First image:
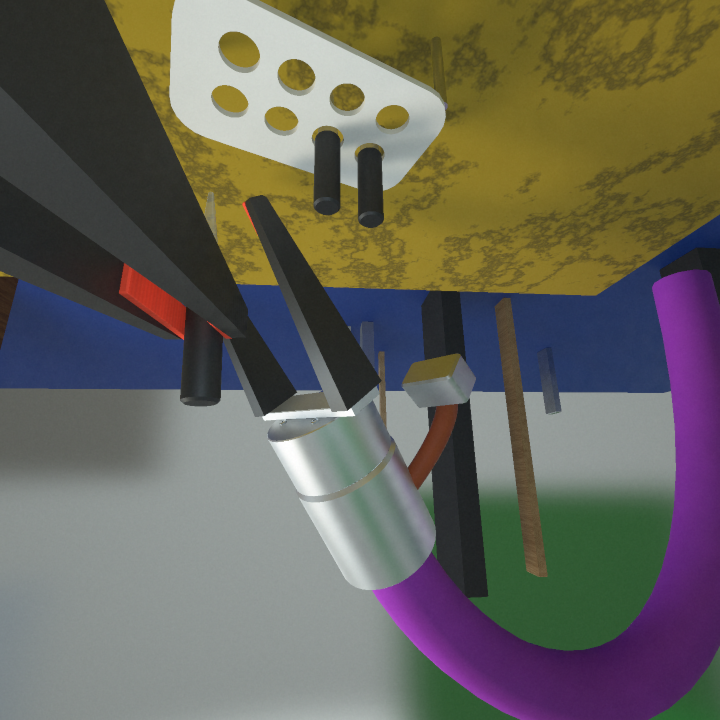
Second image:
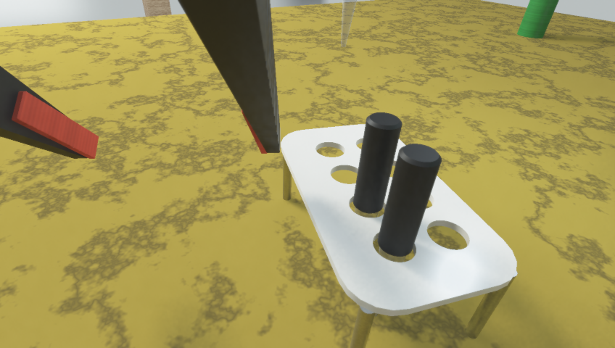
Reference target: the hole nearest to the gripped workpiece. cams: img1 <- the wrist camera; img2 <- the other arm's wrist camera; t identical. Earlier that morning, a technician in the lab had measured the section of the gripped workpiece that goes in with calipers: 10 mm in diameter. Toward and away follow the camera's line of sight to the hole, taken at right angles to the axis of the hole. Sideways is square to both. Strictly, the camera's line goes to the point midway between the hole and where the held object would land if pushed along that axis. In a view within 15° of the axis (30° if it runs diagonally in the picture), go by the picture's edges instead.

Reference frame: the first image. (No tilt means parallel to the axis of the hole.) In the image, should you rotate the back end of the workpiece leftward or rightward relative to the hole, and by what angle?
Leftward, 3°

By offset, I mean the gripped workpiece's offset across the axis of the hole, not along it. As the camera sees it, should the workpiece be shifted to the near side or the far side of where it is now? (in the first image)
the far side

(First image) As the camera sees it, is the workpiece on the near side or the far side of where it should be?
the near side

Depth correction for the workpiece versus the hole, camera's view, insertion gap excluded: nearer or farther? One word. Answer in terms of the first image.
farther

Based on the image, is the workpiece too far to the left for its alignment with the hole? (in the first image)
Yes

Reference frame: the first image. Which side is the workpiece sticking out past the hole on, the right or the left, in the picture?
left

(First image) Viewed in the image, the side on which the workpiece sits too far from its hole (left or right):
Left
